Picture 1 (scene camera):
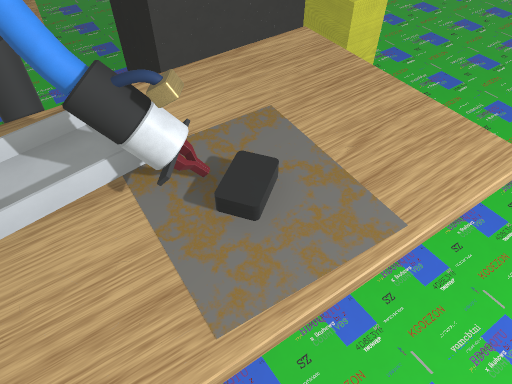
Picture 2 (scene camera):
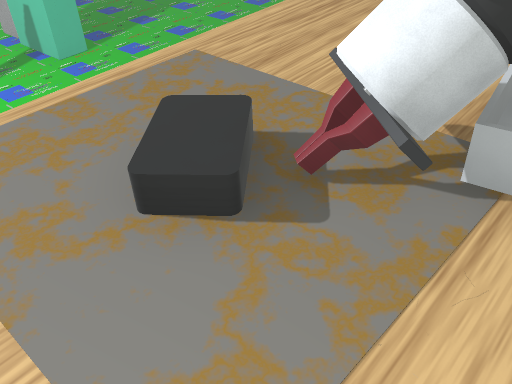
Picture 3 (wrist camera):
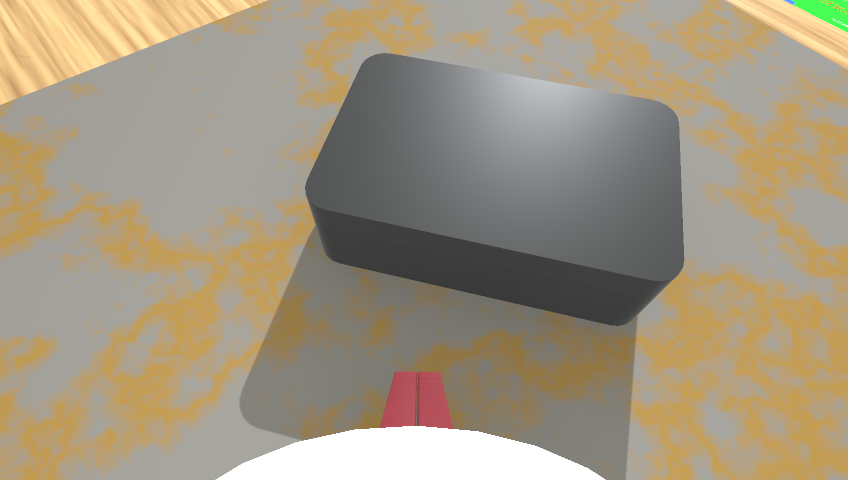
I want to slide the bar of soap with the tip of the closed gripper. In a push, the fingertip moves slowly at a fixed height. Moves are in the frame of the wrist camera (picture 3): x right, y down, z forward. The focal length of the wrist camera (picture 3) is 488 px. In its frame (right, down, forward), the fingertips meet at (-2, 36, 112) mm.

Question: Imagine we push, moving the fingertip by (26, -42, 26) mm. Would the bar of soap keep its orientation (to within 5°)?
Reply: No.
